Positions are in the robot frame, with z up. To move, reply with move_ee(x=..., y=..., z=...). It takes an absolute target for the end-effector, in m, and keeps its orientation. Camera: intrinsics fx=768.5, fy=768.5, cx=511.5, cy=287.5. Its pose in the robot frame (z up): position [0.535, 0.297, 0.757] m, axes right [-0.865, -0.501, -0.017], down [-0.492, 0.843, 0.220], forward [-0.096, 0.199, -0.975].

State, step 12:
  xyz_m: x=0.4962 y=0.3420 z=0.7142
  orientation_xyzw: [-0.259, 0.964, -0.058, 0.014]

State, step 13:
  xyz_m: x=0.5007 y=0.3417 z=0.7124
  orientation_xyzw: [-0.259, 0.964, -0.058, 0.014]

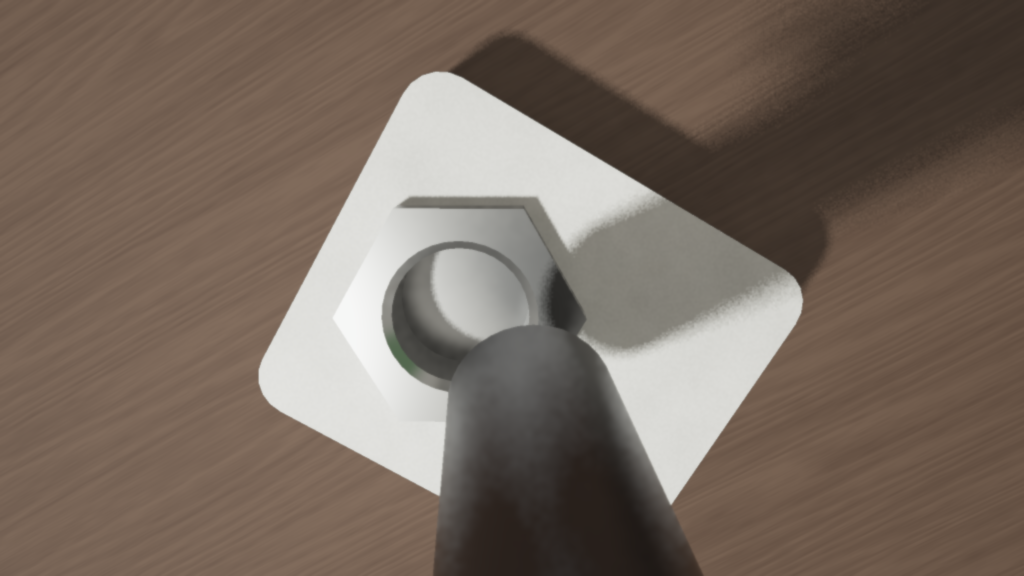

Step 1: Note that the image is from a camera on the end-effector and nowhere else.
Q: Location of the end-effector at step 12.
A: x=0.4962 y=0.3420 z=0.7142
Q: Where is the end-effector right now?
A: x=0.5007 y=0.3417 z=0.7124
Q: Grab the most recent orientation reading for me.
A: [-0.259, 0.964, -0.058, 0.014]
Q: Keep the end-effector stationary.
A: move_ee(x=0.5007, y=0.3417, z=0.7124)
